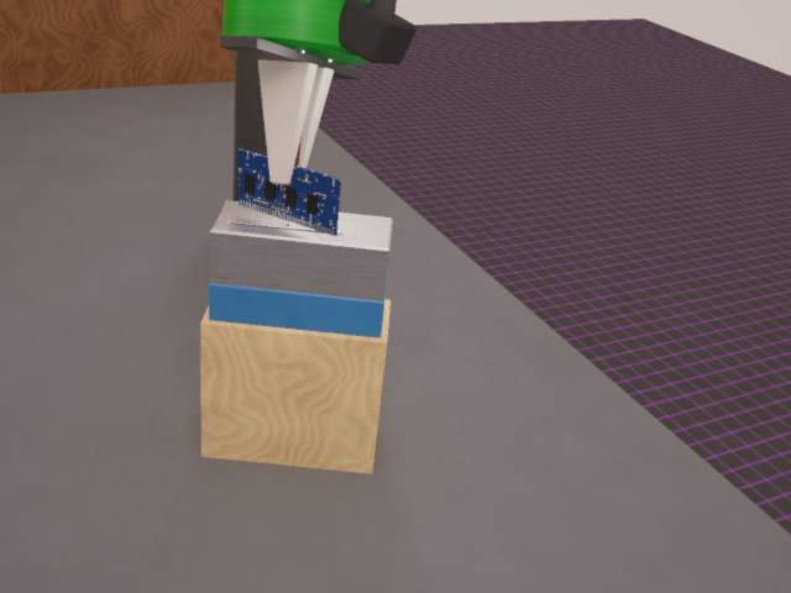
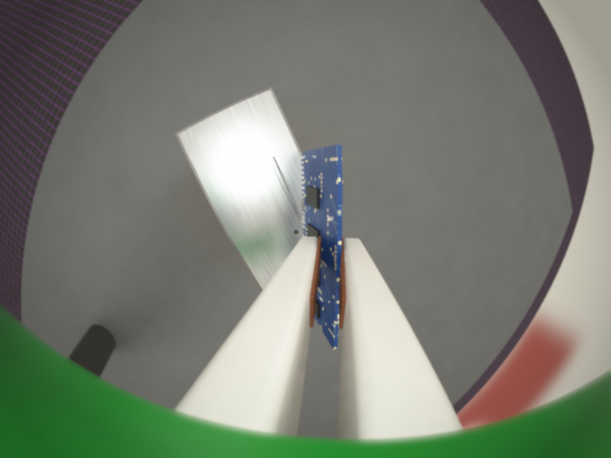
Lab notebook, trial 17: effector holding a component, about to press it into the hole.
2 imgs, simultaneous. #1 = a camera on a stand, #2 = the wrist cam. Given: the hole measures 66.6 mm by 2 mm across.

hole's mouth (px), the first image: (286, 228)
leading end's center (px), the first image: (286, 220)
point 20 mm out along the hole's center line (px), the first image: (287, 197)
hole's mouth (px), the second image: (304, 227)
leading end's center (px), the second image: (304, 232)
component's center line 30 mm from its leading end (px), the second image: (331, 256)
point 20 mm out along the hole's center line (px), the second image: (317, 241)
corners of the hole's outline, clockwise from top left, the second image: (270, 160), (274, 158), (332, 282), (329, 284)
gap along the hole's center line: 4.8 mm
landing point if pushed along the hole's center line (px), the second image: (301, 229)
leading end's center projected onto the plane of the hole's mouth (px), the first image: (286, 227)

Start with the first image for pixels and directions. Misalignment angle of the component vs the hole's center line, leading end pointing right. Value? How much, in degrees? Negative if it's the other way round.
0

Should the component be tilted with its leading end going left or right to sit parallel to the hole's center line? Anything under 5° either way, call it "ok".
ok

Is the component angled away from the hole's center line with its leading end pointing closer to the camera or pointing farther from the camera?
farther

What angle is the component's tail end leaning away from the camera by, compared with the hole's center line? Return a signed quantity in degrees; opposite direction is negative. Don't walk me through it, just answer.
-3

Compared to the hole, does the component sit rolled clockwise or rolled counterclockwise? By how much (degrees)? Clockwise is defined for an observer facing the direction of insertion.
clockwise, 23°

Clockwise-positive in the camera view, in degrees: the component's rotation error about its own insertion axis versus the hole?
23°

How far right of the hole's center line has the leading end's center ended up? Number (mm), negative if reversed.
0.0

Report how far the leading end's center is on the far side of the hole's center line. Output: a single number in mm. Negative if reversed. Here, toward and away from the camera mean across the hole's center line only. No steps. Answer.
1.4

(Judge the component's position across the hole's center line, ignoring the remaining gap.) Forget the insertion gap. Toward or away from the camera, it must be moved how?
Toward the camera
